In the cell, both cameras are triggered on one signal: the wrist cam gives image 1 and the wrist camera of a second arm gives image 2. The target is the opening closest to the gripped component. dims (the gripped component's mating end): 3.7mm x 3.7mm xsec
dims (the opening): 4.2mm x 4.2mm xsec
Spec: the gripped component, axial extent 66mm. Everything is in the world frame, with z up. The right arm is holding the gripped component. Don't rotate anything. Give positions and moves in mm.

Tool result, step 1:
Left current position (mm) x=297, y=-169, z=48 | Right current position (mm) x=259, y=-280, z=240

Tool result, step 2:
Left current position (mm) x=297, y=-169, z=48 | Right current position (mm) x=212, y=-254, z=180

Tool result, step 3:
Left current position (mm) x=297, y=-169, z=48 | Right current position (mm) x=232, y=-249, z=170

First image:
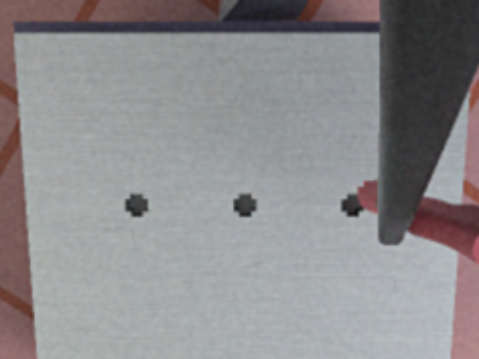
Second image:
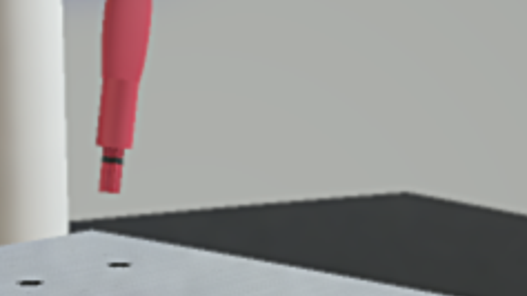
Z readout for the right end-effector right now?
170

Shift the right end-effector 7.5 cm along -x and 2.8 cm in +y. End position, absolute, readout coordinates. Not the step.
x=157, y=-221, z=170
